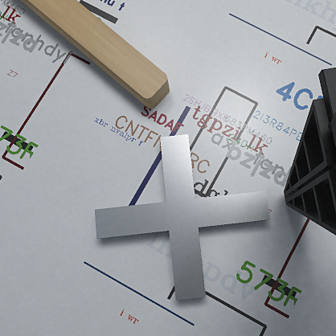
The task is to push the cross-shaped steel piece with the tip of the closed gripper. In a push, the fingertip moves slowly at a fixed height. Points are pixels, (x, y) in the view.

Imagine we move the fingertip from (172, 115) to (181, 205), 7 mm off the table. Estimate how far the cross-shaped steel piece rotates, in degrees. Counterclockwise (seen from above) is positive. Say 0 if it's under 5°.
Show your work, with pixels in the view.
In the view, it goes mostly down.
The center of mass is at (182, 215).
The push's line passes through the center of mass.
Pushing down, through the center of mass, slides it with almost no turn.
Answer: 0
